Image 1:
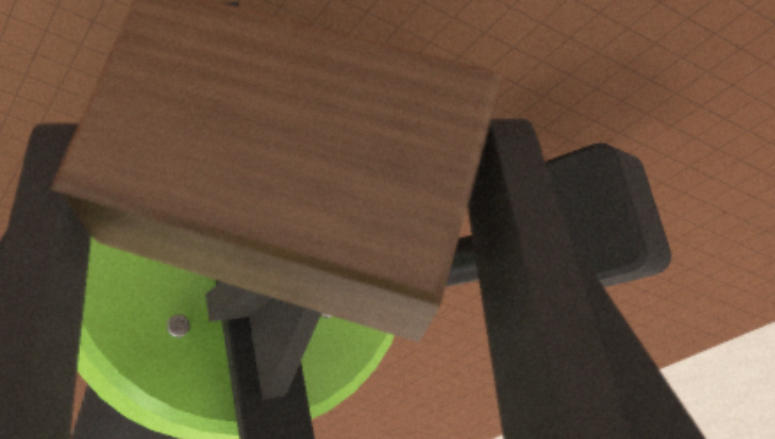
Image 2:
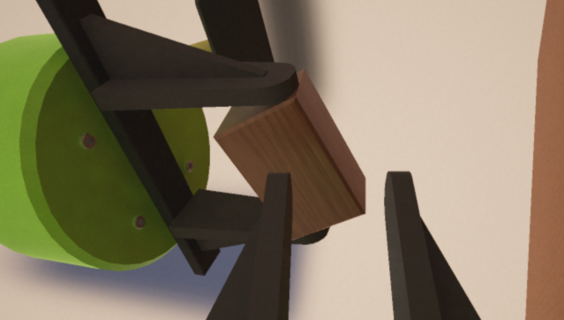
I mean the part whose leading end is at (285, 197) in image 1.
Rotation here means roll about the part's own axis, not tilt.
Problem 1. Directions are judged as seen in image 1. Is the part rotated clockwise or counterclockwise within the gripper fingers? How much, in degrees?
Clockwise, 19.0 deg

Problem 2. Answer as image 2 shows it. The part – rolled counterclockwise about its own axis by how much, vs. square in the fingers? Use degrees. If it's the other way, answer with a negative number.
19.0
